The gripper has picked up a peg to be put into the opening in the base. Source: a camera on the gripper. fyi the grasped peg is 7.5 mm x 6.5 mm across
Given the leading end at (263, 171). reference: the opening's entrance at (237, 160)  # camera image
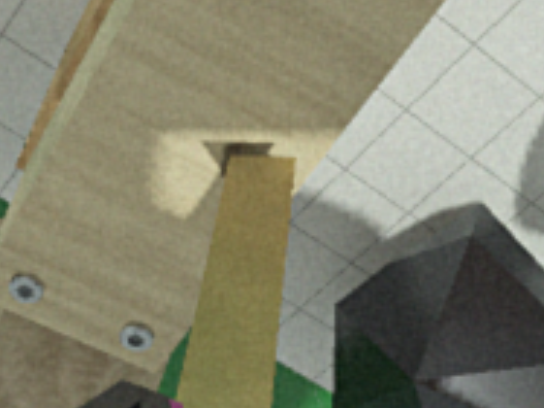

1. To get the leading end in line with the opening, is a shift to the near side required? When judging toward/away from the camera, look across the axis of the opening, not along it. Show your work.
Leading end at (263, 171), opening at (237, 160)
Gap along the axis ≈ 0.4 mm
Pushed straight in, it lands at (263, 168)
Its miss has a component of 7.0 px to the far side
Scale that way ≈ 7.32 px/mm
Offset = 7.0 / 7.32 = 1.0 mm
Answer: yes
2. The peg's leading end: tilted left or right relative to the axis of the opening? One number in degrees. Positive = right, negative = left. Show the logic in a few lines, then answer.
Leading end at (263, 171)
30 mm back along its center line: (234, 355)
If it were straight, that would be at (260, 364)
The difference has a component of 25.8 px left
At about 11.59 px/mm, that's 25.8 / 11.59 = 2.2 mm
Its back end leans asin(2.2 / 30) = 4° that way, so its leading end points right
Answer: 4
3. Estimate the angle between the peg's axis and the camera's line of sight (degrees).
32°
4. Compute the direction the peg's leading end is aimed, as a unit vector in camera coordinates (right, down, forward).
[0.14, -0.55, 0.82]
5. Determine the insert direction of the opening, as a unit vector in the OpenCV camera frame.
[0.07, -0.58, 0.81]
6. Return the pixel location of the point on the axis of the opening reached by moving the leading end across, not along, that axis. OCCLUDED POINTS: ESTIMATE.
(237, 162)
